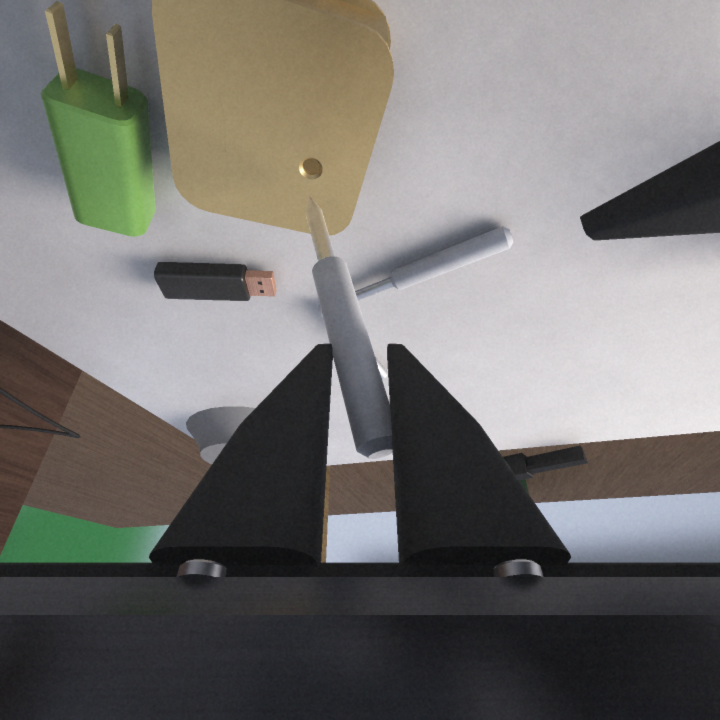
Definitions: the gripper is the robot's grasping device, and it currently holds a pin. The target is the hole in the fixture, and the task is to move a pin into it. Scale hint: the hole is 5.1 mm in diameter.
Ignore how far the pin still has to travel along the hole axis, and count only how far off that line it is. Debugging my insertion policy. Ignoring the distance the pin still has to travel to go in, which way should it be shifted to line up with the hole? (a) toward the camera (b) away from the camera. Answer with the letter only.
a
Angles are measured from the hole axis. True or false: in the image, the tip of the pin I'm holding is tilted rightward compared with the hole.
False
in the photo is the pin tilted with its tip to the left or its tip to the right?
left
